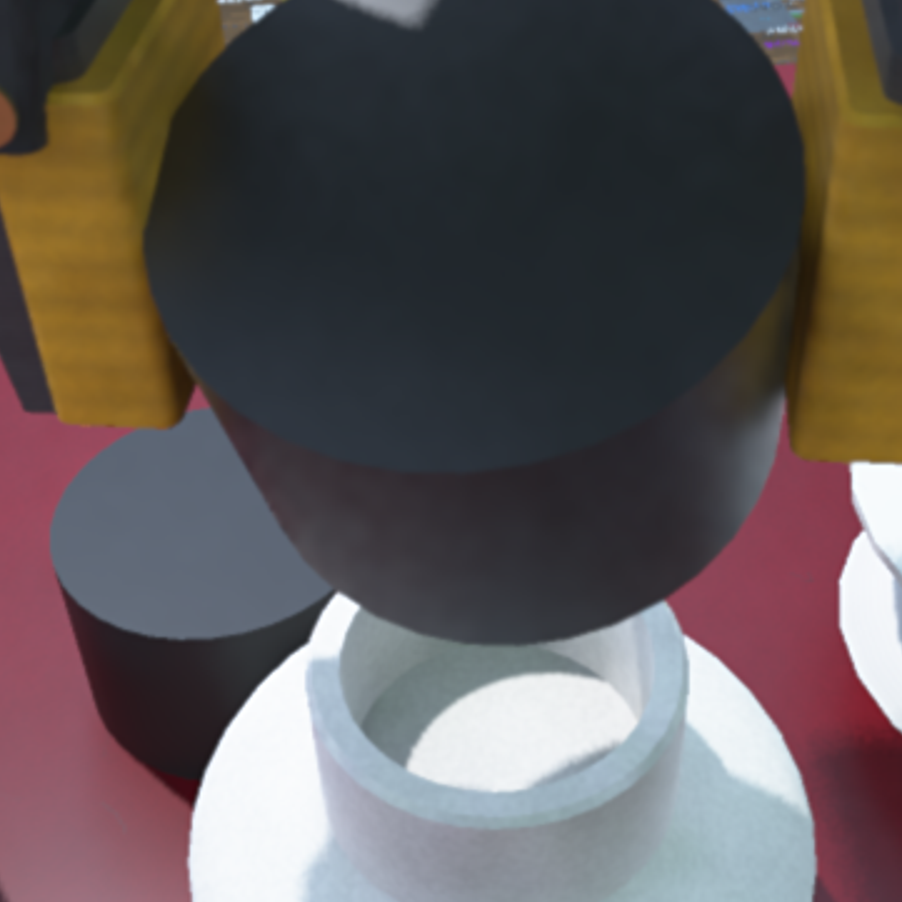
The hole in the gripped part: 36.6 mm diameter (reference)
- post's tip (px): [496, 656]
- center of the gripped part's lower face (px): [513, 395]
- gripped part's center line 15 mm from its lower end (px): [490, 290]
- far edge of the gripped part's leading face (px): [499, 186]
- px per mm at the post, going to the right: 10.7
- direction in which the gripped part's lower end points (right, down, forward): [0.13, 0.50, 0.86]
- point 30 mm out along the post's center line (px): [490, 414]
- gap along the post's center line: 32.7 mm
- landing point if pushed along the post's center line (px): [516, 664]
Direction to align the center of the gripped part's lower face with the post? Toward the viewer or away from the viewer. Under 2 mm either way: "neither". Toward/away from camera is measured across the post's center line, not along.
neither
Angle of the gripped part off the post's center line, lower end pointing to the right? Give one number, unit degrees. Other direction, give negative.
6
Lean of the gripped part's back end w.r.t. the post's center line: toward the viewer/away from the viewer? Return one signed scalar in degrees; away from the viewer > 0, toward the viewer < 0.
-20
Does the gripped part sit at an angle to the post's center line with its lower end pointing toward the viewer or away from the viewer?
away
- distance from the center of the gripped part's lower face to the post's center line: 2.0 mm
